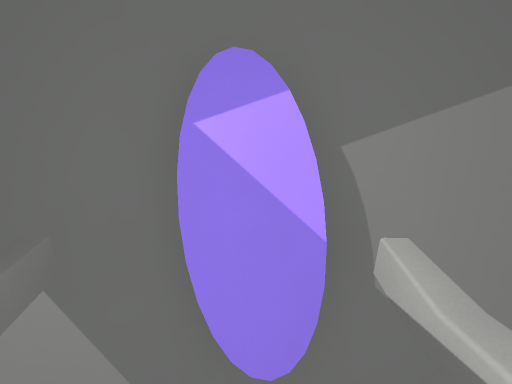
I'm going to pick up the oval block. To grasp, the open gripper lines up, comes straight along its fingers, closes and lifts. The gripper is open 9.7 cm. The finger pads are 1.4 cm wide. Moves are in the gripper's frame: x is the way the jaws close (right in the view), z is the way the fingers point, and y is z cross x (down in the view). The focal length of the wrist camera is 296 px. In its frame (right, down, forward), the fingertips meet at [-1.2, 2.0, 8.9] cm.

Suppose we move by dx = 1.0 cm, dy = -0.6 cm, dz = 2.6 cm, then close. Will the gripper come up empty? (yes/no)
no

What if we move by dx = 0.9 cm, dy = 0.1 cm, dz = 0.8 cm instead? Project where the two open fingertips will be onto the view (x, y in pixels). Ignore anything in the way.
[98, 244] and [391, 245]

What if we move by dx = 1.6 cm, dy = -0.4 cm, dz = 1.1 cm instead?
[121, 226] and [413, 227]

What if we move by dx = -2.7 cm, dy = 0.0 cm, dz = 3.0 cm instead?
[32, 210] and [279, 212]

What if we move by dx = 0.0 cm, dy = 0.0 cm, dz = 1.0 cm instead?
[73, 238] and [364, 239]
